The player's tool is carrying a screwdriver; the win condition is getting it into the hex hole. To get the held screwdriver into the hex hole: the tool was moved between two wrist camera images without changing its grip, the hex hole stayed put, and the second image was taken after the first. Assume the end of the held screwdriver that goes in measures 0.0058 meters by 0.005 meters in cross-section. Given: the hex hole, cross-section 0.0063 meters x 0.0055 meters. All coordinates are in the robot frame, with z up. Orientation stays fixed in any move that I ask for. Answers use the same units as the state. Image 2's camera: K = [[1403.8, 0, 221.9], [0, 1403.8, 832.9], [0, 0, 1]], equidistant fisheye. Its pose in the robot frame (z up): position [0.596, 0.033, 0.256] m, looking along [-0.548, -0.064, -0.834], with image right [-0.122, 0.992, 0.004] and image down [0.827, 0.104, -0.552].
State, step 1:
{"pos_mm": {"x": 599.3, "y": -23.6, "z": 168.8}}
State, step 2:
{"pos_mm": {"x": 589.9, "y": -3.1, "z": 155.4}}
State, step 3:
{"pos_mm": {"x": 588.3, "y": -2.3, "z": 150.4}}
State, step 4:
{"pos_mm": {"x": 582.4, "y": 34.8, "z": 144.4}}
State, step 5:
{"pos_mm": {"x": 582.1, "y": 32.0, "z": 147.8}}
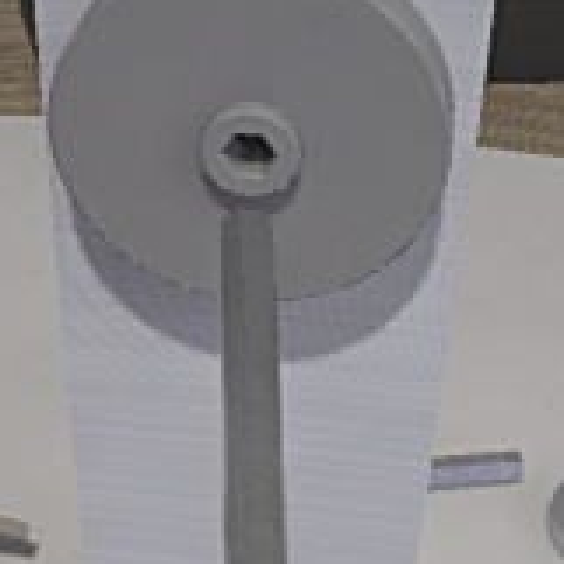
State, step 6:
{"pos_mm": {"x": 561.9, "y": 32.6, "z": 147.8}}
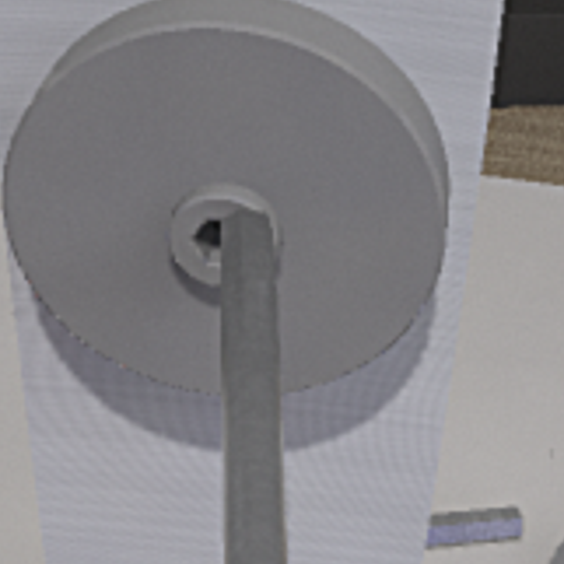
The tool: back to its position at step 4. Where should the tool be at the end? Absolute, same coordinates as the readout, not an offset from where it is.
{"x": 582.4, "y": 34.8, "z": 144.4}
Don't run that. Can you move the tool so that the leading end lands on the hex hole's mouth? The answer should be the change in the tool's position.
{"x": -1.0, "y": -2.7, "z": -3.4}
